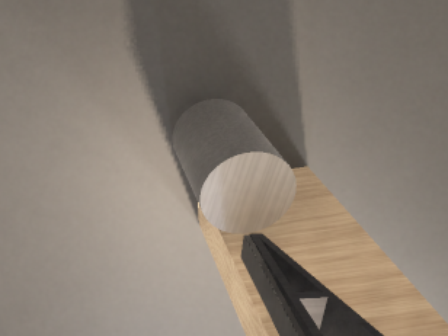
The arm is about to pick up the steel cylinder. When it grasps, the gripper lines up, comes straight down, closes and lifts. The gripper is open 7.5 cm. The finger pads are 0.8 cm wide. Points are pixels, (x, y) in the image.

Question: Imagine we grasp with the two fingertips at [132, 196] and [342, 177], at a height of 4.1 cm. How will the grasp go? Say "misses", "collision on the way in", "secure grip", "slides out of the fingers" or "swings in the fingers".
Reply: secure grip
